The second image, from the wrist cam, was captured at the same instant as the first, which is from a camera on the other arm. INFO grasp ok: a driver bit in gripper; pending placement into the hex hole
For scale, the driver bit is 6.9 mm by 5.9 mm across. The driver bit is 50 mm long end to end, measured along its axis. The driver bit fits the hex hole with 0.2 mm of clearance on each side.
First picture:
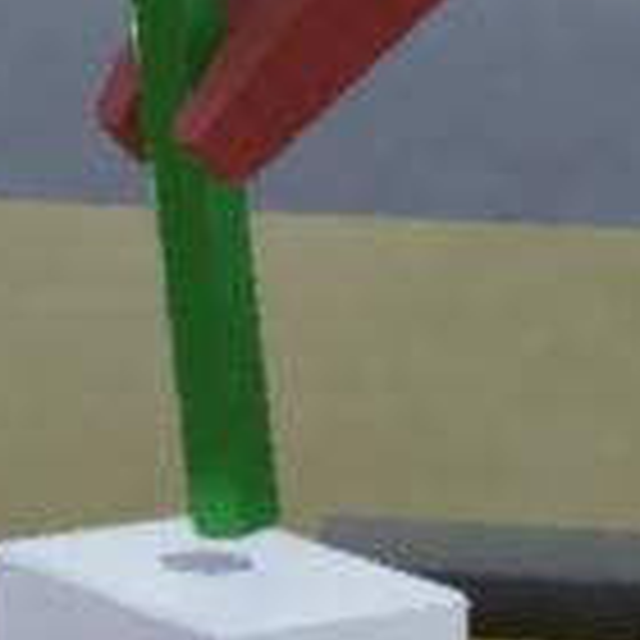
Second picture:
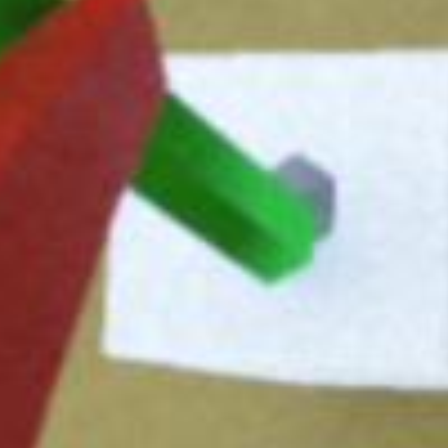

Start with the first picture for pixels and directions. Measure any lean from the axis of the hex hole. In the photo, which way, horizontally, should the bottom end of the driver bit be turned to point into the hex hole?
Left
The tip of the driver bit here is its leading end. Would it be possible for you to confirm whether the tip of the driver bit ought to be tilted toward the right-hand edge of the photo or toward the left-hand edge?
It ought to be tilted toward the left-hand edge.
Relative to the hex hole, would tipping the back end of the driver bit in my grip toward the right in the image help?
Yes
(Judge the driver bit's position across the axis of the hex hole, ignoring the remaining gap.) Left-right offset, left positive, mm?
-1.9 mm
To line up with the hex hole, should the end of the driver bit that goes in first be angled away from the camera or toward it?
toward
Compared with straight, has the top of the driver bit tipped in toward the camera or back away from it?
It has tipped 6 degrees in toward the camera.
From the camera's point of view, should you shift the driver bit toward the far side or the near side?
The near side
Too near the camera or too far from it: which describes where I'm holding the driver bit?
Too far from it.
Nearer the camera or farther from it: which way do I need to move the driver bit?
Nearer the camera.
